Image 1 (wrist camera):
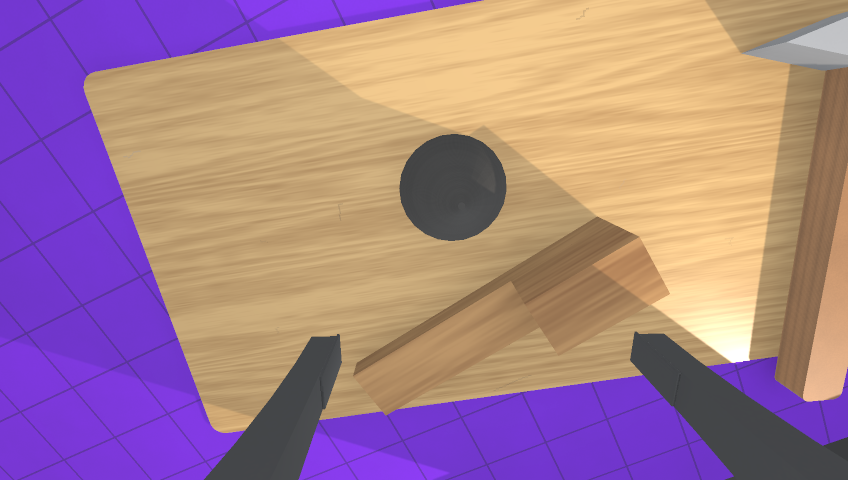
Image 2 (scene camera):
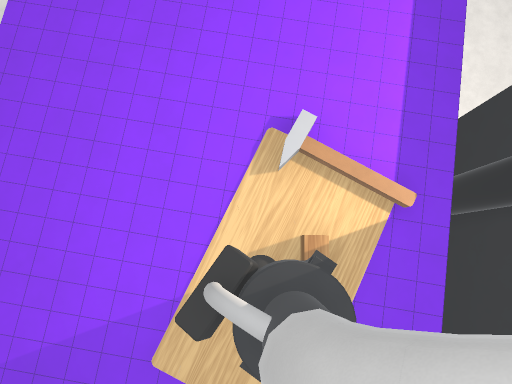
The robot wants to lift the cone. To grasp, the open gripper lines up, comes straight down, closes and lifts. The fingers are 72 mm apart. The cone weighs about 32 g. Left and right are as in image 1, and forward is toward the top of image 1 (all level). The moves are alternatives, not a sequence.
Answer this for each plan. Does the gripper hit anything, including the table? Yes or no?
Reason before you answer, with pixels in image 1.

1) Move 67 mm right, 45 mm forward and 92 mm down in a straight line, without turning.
Path of the gripper's tip: [486, 347] to [608, 145]
Height above the table: 108 mm to 16 mm
Nothing is in the way.
Answer: No

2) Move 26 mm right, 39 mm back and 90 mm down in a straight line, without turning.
Path of the gripper's tip: [486, 347] to [506, 319]
Height above the table: 108 mm to 18 mm
After 78 mm, a finger hits the stepped wooden block at [587, 314].
Answer: Yes
